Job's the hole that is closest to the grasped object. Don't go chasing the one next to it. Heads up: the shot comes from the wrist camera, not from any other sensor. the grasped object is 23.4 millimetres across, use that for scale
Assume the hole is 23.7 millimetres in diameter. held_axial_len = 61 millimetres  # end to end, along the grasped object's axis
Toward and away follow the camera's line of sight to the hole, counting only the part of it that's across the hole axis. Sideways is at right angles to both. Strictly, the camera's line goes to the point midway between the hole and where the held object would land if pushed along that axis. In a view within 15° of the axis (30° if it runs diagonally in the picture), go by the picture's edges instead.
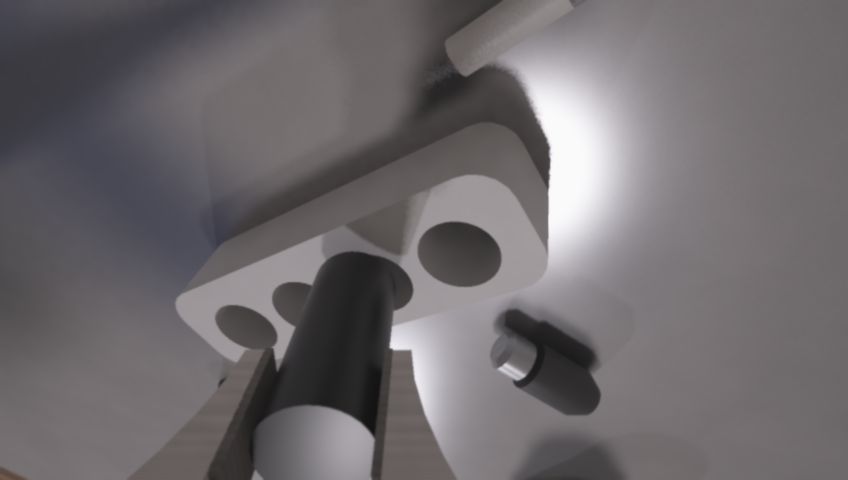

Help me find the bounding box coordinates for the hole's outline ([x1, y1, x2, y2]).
[338, 254, 413, 311]

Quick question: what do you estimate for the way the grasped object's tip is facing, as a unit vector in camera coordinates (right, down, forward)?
[0.00, -0.42, 0.91]

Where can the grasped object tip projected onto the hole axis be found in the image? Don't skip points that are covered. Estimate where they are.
(368, 301)

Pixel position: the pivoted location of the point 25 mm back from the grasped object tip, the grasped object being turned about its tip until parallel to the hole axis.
(325, 355)

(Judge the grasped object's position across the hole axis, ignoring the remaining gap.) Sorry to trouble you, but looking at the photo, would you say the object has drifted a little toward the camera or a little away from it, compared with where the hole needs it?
toward

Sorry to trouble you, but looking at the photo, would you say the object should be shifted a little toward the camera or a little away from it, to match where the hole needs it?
away

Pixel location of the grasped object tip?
(355, 287)

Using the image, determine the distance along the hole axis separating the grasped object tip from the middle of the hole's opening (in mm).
7

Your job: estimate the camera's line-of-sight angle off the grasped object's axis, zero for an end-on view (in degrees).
31

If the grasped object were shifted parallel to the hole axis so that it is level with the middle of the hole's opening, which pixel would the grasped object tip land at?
(362, 270)

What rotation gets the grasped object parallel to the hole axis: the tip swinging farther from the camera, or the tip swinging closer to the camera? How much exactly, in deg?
17° closer

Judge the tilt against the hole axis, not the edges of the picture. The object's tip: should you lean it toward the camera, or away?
toward
